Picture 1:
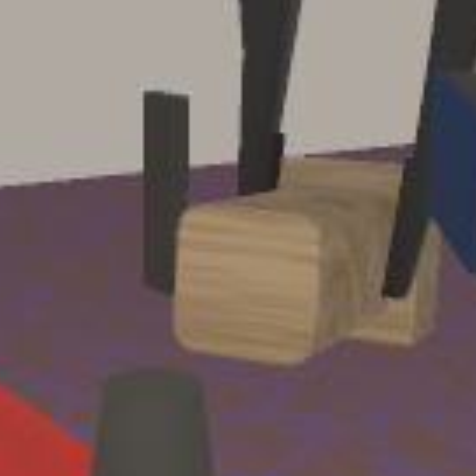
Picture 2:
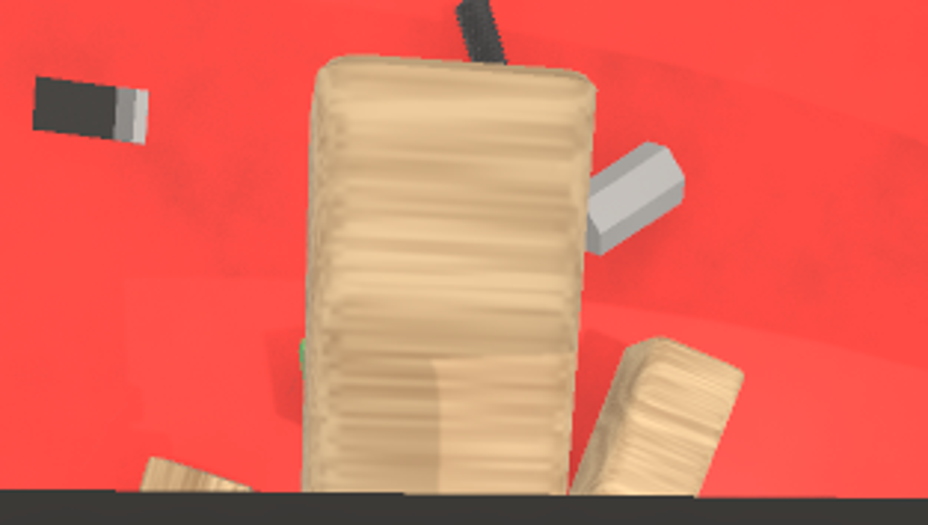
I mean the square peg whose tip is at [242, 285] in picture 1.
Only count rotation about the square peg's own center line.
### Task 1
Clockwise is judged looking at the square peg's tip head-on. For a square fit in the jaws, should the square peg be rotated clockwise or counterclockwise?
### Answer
Clockwise
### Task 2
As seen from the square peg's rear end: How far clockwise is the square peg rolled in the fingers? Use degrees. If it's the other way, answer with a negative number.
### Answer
6
